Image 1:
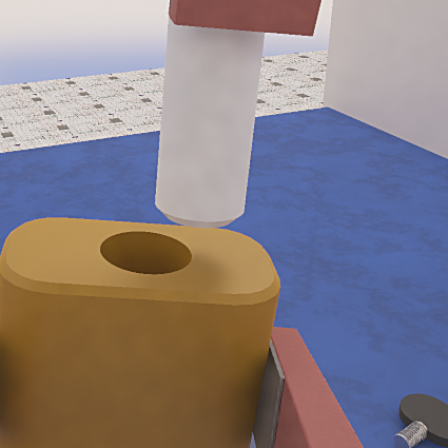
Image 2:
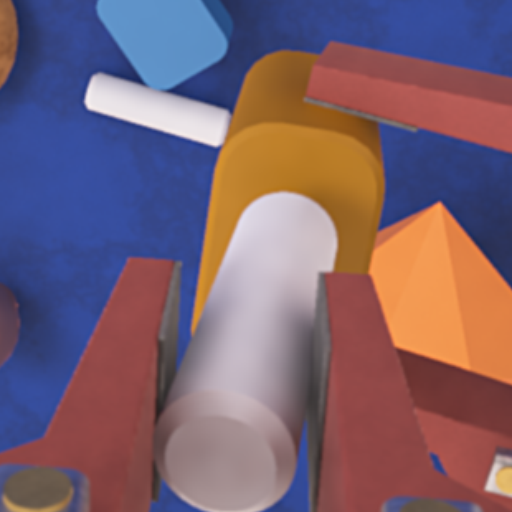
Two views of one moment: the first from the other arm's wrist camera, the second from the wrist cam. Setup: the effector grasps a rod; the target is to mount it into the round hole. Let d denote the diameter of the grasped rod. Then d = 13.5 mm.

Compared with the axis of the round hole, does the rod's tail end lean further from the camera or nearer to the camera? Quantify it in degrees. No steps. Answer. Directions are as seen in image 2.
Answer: 1° further
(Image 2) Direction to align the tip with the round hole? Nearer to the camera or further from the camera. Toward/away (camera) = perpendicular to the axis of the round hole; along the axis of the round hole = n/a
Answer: further
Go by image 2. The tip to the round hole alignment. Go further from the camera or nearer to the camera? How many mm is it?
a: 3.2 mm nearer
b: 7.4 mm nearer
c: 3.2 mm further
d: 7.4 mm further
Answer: d
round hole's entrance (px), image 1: (145, 251)
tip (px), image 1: (198, 215)
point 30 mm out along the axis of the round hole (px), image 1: (165, 59)
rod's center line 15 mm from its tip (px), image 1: (207, 119)
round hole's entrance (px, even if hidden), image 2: (282, 263)
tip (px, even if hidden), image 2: (287, 234)
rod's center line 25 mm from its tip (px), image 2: (261, 325)
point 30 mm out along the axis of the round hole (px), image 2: (268, 372)
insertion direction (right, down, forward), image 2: [0.12, -0.29, 0.95]
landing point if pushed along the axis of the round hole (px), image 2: (290, 215)
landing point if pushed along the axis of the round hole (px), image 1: (193, 254)
